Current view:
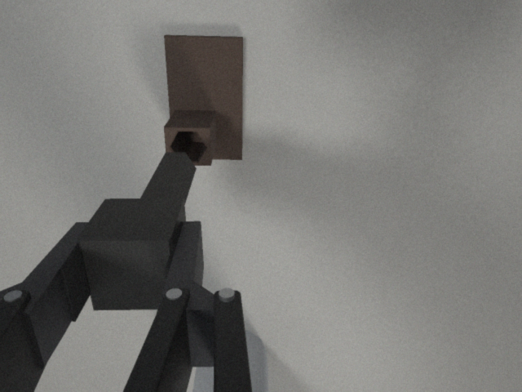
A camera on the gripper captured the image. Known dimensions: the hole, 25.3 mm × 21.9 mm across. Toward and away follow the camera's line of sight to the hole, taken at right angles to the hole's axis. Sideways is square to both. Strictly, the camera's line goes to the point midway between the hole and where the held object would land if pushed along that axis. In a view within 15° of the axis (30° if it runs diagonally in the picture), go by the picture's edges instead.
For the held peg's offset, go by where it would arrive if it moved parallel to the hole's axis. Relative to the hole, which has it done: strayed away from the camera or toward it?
toward
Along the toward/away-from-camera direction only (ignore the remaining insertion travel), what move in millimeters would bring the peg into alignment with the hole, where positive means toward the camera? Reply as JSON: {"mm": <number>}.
{"mm": -2.3}
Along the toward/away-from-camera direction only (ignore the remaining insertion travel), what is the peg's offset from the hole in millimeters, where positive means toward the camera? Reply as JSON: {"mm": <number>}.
{"mm": 2.3}
